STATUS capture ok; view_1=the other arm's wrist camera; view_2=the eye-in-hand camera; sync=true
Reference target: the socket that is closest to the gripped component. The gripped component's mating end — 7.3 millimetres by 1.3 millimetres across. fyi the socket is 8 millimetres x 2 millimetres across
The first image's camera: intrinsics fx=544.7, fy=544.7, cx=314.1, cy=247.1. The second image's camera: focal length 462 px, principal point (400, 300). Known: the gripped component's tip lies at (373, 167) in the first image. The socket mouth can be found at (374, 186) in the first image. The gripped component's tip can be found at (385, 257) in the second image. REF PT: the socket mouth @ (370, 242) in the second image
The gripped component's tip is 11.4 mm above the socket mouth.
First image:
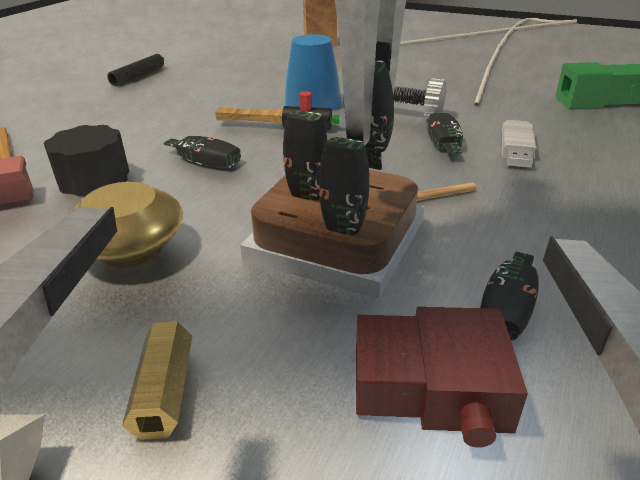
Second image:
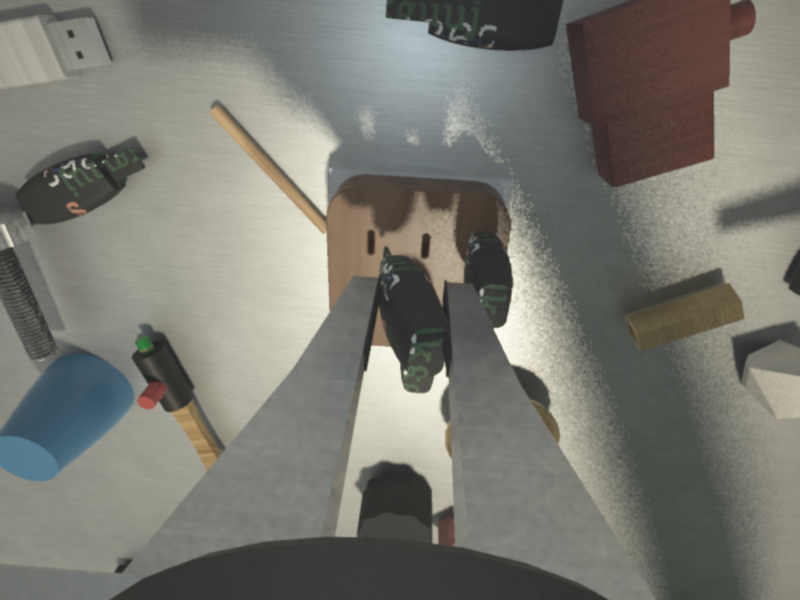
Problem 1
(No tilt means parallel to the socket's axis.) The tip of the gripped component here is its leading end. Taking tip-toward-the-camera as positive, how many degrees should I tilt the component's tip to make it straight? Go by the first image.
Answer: 15 degrees

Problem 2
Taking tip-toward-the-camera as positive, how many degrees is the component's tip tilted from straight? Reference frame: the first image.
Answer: -15 degrees

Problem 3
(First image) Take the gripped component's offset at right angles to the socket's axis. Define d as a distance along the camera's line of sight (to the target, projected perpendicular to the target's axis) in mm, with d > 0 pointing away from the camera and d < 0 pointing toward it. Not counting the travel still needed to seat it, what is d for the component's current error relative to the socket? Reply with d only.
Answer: -5

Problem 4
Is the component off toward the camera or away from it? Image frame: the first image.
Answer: toward

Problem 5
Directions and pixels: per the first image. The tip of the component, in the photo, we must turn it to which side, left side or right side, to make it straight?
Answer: left

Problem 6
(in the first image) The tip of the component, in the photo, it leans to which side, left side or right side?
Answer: right

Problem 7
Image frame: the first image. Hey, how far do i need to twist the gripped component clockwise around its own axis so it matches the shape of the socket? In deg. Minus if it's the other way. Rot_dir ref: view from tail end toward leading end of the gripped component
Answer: -2
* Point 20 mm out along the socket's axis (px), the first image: (376, 141)
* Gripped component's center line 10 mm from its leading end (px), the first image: (371, 147)
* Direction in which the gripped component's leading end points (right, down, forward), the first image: [0.14, 0.64, 0.76]
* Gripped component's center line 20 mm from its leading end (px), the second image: (400, 292)
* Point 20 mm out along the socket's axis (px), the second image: (362, 272)
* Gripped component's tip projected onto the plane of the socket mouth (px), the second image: (388, 241)
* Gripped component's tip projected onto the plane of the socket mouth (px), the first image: (372, 192)
